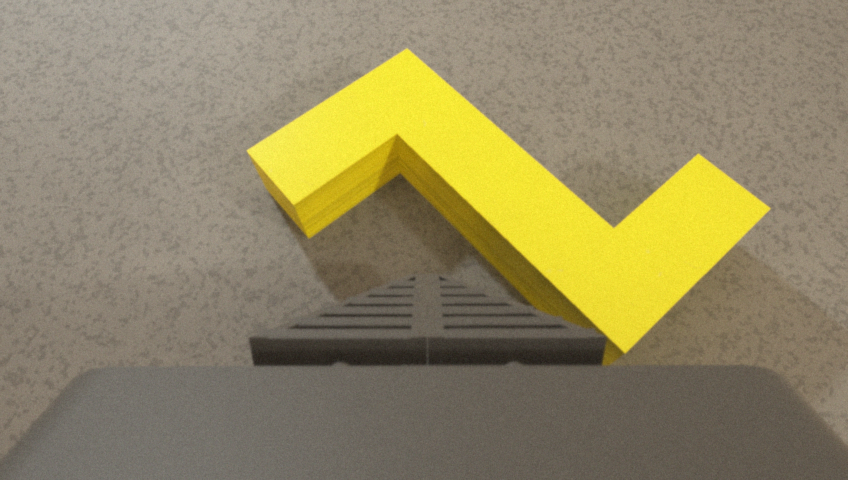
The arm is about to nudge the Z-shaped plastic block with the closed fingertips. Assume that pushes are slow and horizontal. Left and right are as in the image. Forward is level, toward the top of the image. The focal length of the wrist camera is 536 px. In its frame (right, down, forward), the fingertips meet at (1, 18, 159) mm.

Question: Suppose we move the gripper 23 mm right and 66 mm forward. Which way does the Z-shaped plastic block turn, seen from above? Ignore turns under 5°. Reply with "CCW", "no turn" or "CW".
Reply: CW
